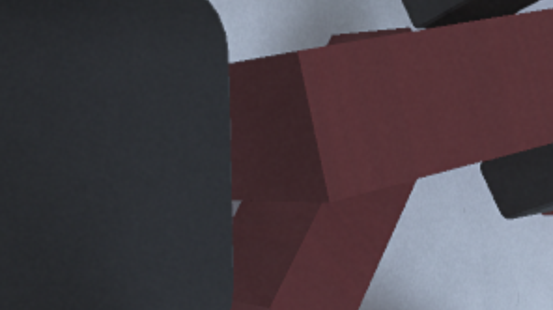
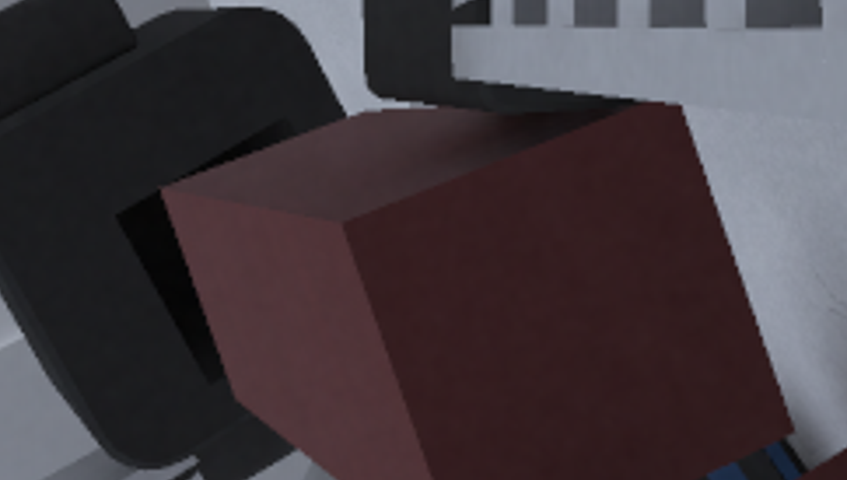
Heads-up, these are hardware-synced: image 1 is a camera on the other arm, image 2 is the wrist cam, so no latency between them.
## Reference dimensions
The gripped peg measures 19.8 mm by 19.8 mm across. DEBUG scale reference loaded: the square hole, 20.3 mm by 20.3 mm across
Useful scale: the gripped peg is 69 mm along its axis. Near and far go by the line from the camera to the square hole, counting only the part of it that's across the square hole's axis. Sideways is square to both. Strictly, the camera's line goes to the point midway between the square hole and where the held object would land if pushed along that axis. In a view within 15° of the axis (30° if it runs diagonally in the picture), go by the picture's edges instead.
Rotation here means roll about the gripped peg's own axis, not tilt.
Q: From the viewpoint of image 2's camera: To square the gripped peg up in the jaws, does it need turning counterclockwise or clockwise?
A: clockwise
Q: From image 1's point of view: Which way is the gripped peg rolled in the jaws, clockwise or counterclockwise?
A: clockwise
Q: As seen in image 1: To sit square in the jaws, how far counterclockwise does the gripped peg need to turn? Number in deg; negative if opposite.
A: 17
